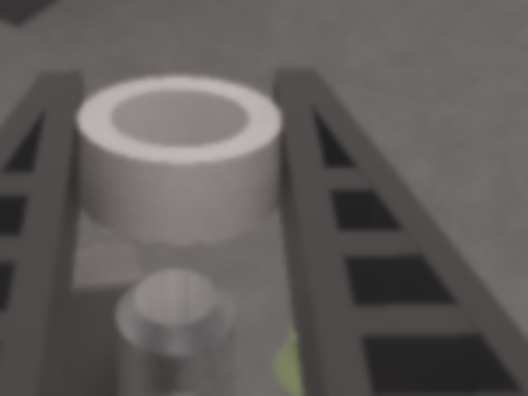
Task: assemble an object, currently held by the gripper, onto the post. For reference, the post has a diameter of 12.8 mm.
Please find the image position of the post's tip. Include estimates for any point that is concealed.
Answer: (175, 296)
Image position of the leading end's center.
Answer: (178, 195)
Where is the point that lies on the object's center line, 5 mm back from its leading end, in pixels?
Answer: (179, 148)
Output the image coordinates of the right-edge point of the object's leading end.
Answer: (278, 195)
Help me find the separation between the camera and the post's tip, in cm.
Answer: 14.6 cm
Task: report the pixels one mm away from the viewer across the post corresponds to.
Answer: 6.3
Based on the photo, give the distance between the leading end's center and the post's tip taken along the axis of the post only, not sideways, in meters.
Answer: 0.0132 m
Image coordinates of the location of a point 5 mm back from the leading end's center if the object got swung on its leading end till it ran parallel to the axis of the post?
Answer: (178, 151)
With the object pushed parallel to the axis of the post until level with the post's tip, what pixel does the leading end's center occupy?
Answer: (179, 306)
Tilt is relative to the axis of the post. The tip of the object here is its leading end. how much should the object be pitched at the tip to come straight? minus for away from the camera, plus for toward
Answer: -7.1°
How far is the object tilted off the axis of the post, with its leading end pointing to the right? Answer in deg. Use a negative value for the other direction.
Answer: -1.5
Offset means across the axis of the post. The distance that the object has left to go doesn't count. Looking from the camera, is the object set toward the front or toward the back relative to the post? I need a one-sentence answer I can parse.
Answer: It is set toward the front.
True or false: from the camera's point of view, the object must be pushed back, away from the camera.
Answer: True
